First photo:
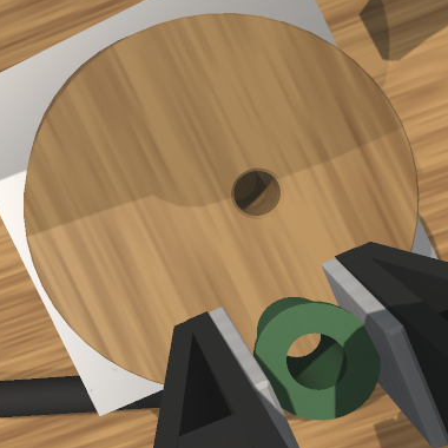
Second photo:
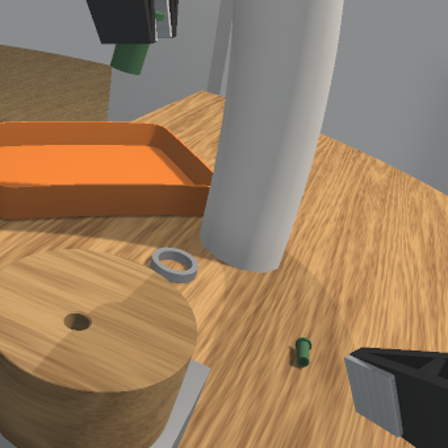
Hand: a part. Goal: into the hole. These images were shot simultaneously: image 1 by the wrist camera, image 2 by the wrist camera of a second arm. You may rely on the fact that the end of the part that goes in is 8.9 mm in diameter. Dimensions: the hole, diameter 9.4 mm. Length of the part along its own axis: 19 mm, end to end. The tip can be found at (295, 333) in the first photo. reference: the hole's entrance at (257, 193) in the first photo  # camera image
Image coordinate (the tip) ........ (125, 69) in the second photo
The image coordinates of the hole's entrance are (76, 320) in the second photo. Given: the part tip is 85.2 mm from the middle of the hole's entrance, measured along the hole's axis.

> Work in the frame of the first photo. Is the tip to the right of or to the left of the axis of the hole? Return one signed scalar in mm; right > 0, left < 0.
-13

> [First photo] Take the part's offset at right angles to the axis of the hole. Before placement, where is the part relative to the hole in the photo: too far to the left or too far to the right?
It's too far to the left.

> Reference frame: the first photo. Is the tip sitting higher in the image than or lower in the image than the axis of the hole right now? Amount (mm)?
6 mm lower

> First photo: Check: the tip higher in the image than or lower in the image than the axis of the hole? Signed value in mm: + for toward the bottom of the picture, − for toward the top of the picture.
6

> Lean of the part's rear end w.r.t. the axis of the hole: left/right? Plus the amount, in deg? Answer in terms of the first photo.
7.8° left

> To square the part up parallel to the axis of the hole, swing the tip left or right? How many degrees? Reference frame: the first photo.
7.8° left

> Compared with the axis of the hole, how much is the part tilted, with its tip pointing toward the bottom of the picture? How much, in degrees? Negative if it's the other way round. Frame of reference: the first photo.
6.6

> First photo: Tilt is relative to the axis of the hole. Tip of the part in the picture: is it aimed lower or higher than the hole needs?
lower
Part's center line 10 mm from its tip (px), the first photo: (305, 346)
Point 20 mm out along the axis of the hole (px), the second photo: (83, 273)
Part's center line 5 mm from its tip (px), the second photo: (130, 53)
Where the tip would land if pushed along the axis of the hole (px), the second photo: (95, 299)
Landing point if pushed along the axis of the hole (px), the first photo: (192, 222)
